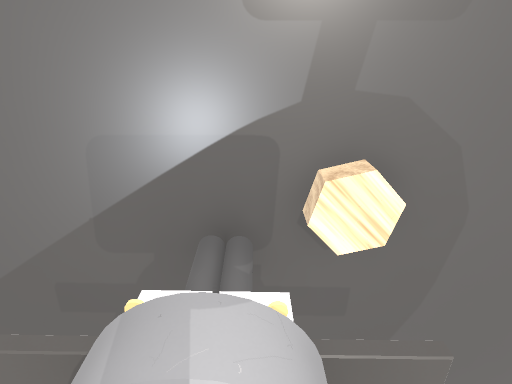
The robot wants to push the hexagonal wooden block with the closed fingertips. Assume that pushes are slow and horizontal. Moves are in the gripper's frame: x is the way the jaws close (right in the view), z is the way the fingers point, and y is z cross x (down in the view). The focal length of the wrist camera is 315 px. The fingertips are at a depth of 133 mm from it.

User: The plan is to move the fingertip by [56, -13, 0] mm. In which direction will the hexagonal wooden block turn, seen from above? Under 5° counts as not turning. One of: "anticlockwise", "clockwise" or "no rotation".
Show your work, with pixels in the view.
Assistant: The push goes from [225, 257] to [363, 232].
In the view, it goes mostly right.
The center of mass is at [351, 207].
The push's line passes below the center of mass.
Pushing right, below the center of mass, turns it counterclockwise.
Answer: anticlockwise

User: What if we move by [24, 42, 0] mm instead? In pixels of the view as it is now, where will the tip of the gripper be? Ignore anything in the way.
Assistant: [276, 333]

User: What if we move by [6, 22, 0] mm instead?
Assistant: [239, 298]
